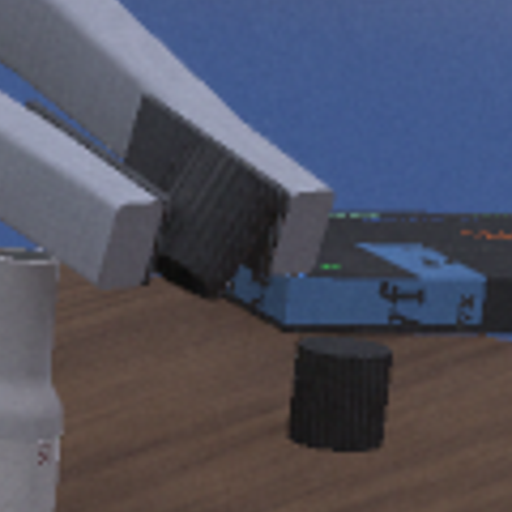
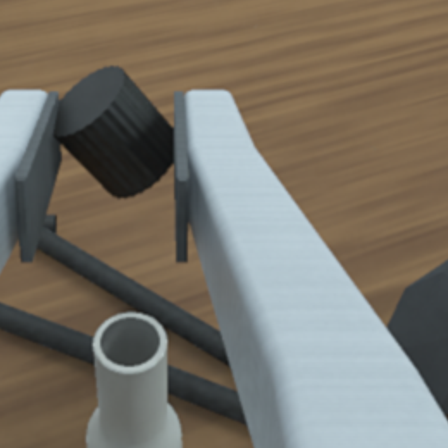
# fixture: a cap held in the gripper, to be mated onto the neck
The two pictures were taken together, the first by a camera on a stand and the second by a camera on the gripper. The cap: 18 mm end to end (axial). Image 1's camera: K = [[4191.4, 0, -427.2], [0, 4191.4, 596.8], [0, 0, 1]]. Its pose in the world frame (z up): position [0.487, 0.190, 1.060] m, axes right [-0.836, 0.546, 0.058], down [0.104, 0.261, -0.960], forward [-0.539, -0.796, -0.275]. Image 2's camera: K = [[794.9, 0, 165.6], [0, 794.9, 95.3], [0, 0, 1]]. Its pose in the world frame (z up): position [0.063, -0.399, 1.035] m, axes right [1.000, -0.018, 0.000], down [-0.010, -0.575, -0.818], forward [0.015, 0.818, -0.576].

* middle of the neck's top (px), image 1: (24, 254)
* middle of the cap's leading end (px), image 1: (170, 270)
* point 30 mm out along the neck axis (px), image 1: (41, 68)
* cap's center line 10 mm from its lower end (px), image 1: (205, 215)
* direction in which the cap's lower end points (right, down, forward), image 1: [-0.53, 0.84, -0.07]
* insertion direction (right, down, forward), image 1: [-0.06, 0.96, 0.28]
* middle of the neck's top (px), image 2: (130, 341)
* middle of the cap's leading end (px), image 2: (143, 162)
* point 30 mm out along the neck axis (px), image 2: (124, 197)
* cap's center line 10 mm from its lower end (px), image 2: (111, 128)
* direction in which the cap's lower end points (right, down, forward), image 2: [0.57, 0.68, 0.47]
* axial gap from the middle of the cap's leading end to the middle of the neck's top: 5 mm
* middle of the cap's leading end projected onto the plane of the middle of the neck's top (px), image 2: (143, 183)
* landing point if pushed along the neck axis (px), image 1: (167, 302)
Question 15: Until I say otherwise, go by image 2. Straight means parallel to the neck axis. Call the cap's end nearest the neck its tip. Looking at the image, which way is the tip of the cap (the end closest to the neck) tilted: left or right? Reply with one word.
right
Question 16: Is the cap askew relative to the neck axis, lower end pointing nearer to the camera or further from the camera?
nearer
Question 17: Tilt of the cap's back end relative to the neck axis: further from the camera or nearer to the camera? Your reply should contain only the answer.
further
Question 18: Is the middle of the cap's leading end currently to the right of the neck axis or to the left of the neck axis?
right
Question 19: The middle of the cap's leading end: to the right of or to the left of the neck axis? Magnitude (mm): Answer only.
3 mm right
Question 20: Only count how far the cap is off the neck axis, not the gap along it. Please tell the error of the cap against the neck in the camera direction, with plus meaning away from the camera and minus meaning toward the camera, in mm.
+37 mm
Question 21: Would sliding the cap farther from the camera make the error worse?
Yes
